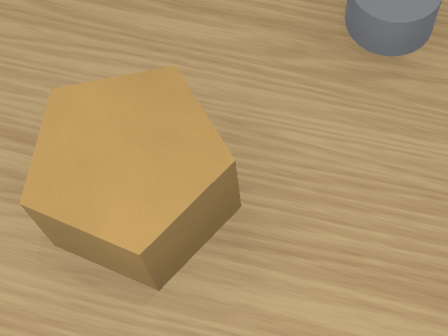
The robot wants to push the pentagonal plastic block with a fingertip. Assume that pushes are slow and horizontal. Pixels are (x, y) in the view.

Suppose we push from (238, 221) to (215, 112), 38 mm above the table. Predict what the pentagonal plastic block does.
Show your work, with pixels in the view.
In the view, it goes mostly up.
The center of mass is at (135, 176). Projected to the push's height, it's at (127, 157).
The push's line passes right of the center of mass.
Pushing up, right of the center of mass, turns it counterclockwise.
Answer: It slides, and turns counterclockwise by about 35° (seen from above).
